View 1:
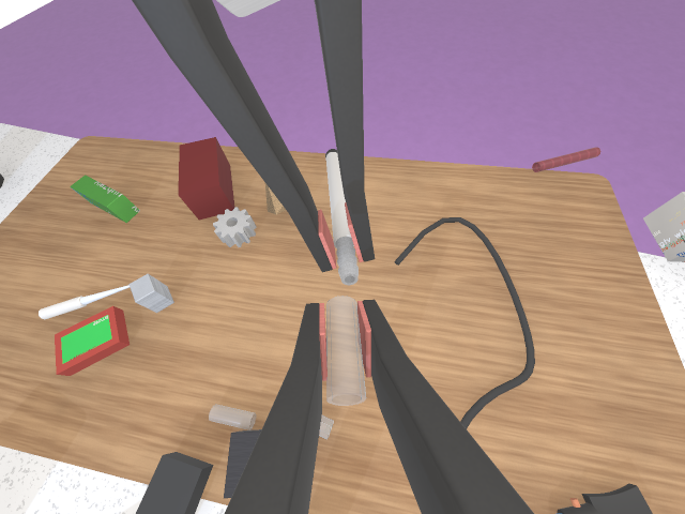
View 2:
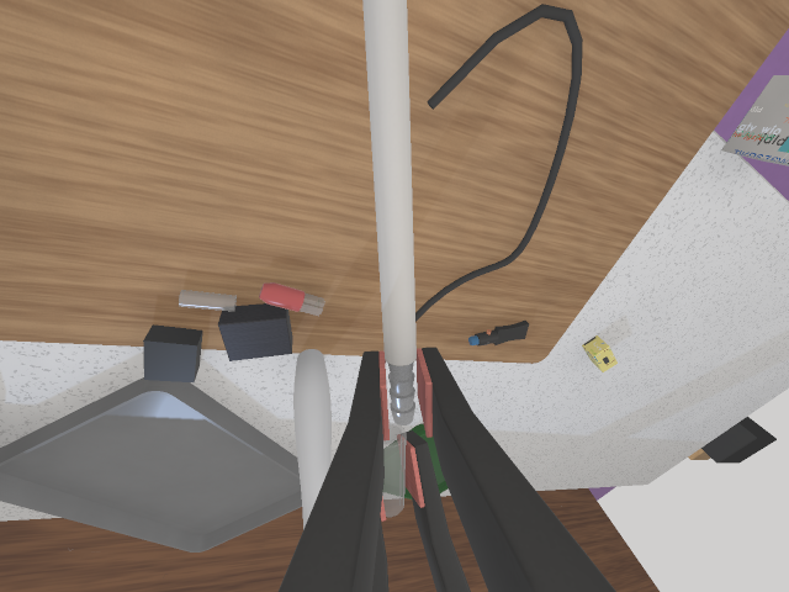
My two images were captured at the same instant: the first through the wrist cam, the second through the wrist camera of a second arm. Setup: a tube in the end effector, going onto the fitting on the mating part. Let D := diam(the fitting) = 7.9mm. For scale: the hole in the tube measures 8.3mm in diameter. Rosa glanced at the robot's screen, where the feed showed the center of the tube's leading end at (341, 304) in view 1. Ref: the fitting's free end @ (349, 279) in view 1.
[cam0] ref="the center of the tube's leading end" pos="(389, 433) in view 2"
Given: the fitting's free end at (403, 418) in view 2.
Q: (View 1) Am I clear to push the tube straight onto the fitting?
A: Not yet. Tilt the tube's tail end 2.3° to the right and 3.3° toward the viewer, pivoting on its leading end. Shift the tube 3.9 mm to the right and 3.8 mm toward the viewer. Then slide it straight on.
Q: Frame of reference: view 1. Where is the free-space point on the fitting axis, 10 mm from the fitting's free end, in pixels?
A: (352, 301)
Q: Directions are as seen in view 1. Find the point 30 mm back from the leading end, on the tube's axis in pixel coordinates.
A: (346, 394)
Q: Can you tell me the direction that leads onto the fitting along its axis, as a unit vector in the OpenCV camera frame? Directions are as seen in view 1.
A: [-0.07, -0.67, 0.74]
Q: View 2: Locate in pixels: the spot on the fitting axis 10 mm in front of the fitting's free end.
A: (404, 444)
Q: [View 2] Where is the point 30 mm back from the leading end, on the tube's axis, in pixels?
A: (389, 499)
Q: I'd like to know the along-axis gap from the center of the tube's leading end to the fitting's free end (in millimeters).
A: 7.8 mm
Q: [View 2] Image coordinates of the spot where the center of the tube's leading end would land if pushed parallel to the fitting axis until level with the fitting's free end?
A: (388, 413)
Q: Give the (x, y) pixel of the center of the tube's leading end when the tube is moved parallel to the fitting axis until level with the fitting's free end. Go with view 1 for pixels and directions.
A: (340, 287)
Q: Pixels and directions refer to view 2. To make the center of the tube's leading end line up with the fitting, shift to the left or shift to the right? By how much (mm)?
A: Right, 4.6 mm
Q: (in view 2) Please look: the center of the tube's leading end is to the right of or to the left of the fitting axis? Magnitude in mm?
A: Left, 4.6 mm
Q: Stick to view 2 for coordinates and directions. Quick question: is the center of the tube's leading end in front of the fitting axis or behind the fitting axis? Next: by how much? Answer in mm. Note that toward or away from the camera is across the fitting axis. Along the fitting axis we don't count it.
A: Behind, 3.0 mm
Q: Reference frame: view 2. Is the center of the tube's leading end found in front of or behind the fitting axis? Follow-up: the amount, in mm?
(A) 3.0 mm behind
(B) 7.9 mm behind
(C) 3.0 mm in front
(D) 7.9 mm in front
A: A
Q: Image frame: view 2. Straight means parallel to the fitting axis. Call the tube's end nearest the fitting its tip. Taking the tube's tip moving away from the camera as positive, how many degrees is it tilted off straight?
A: -2.8°
